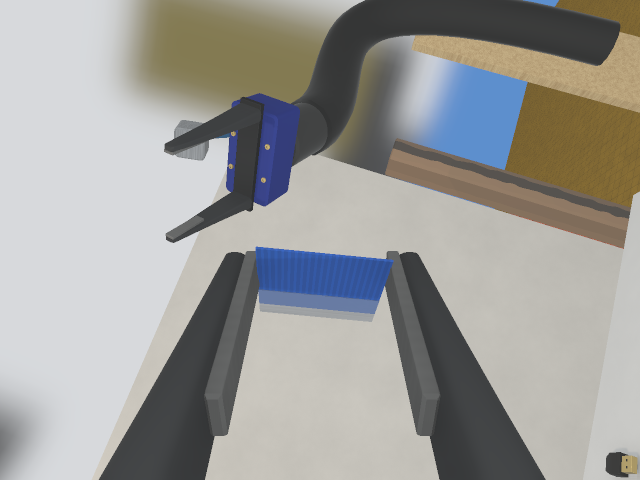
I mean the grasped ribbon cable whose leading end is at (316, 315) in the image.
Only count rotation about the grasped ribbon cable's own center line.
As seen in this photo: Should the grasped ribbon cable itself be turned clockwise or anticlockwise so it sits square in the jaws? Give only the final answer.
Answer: anticlockwise
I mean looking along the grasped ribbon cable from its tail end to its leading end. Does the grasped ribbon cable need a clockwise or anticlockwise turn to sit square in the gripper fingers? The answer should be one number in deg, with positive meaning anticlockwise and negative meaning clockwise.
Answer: 4
